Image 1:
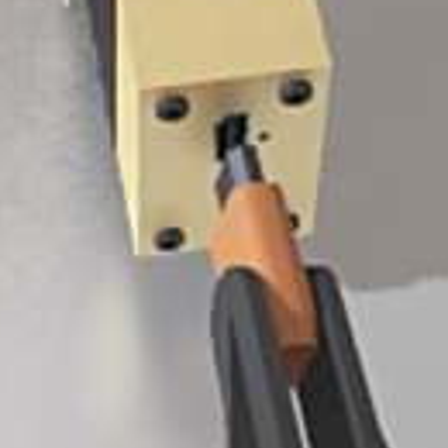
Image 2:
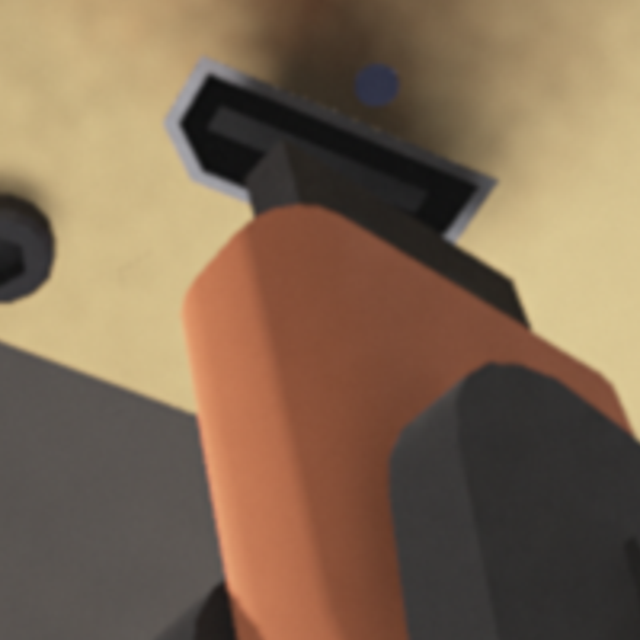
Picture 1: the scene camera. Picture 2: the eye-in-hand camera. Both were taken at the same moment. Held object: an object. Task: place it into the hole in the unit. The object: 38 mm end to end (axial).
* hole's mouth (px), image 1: (232, 140)
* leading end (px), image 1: (232, 167)
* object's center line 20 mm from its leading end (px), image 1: (260, 271)
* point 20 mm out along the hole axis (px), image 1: (253, 240)
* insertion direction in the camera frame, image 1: [-0.14, -0.86, 0.49]
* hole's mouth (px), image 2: (320, 170)
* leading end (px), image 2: (367, 241)
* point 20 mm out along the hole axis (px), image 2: (358, 443)
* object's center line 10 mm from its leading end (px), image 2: (407, 371)
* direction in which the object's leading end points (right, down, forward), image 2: [-0.06, -0.58, 0.81]
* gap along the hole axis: 3.8 mm
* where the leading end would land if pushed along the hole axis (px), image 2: (360, 195)
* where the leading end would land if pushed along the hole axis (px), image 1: (228, 149)

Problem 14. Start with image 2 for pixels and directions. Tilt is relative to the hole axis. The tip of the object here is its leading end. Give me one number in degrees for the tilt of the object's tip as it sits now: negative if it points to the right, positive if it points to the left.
+5°

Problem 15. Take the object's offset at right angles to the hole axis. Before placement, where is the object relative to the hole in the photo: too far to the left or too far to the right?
It's too far to the right.

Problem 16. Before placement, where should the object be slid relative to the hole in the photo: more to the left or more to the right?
It should be slid more to the left.

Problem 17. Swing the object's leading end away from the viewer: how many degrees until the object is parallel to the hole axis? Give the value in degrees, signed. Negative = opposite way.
0

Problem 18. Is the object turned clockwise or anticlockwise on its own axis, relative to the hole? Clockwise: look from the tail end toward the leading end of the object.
clockwise

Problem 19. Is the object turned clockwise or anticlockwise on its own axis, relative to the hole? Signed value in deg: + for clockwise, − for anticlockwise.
11

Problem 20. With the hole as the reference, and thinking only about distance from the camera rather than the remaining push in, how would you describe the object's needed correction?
Closer to the camera

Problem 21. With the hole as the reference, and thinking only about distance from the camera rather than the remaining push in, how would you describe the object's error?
Further from the camera than the target

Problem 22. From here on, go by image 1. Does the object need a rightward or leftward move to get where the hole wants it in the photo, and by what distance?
Rightward, 0.8 mm

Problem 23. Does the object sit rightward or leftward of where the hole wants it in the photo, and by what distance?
Leftward, 0.8 mm
